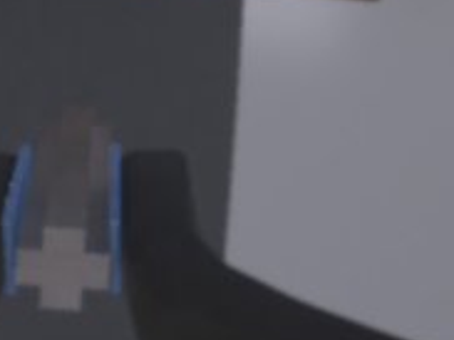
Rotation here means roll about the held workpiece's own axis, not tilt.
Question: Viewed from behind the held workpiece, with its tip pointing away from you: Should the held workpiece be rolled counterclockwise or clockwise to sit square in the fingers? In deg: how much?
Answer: 4.8 degrees counterclockwise
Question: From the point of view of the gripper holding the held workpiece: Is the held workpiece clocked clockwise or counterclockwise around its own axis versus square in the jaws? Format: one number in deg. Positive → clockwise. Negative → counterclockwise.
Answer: 4.8
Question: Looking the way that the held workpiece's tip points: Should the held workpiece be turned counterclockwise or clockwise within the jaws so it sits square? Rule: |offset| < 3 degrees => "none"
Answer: counterclockwise
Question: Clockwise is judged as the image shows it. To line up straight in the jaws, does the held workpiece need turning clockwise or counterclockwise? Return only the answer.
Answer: counterclockwise
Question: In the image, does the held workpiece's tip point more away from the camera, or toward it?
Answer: away
